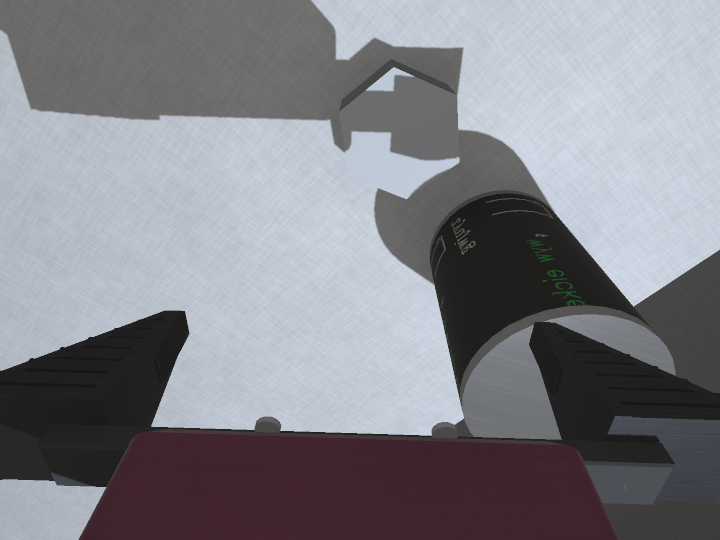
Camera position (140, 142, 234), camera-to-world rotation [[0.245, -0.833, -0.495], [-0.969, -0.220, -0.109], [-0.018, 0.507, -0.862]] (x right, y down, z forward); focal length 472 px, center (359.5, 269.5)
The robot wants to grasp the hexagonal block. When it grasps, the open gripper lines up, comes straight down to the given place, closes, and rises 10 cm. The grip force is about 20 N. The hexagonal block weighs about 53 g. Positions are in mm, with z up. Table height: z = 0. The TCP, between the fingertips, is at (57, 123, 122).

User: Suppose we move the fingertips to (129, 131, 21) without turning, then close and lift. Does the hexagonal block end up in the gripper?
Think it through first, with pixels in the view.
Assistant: Open fingertips: (262, 28) and (515, 35)
Their height above the table: 21 mm
Way in: clear.
Between the pads: nothing. They close 8 mm to the side of it.
Answer: No.

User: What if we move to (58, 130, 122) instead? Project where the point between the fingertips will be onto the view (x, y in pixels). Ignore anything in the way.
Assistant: (336, 318)

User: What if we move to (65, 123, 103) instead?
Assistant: (366, 271)

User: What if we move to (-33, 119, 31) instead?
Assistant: (329, 352)

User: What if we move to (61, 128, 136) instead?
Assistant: (344, 343)

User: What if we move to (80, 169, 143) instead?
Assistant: (179, 262)

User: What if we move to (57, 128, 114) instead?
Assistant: (344, 307)

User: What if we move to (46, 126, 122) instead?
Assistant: (339, 352)

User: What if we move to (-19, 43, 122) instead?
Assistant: (507, 517)
